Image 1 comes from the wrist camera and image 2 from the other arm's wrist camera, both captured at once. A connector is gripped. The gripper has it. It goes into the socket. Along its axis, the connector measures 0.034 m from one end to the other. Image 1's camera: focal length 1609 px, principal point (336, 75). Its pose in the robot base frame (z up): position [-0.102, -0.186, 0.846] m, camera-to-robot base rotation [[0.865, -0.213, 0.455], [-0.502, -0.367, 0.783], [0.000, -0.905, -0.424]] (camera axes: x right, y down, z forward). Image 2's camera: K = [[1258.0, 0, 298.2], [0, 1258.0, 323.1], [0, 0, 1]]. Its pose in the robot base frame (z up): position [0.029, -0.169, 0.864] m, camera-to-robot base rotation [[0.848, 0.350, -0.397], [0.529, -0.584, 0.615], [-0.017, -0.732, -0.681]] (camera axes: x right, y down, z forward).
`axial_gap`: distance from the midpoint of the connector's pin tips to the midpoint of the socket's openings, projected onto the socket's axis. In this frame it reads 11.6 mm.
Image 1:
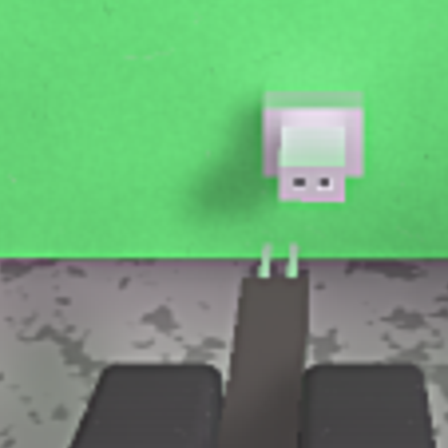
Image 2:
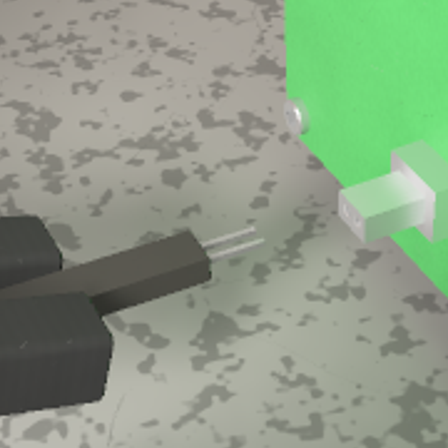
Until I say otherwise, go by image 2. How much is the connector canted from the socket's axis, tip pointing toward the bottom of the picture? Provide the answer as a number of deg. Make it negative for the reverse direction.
1

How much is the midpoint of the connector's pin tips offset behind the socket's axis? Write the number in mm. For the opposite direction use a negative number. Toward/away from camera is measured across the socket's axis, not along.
2.4

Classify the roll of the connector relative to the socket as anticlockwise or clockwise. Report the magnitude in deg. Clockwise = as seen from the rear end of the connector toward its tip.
Unclear from this view: probably between 4° clockwise and 26° anticlockwise. A closer look or another angle would help.
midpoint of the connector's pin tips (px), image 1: (280, 248)
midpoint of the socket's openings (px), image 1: (311, 183)
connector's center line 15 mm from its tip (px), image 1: (271, 338)
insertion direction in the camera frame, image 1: [0.00, -0.42, 0.91]
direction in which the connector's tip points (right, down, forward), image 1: [0.02, -0.42, 0.91]
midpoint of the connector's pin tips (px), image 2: (259, 236)
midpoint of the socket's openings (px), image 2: (351, 216)
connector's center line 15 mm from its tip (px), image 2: (146, 272)
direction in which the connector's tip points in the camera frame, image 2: [0.89, -0.31, 0.32]
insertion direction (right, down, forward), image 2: [0.89, -0.33, 0.33]
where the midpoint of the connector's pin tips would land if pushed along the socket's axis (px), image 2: (341, 208)
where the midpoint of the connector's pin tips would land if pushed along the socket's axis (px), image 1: (285, 188)

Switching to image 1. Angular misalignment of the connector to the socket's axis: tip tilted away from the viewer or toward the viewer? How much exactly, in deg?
0°
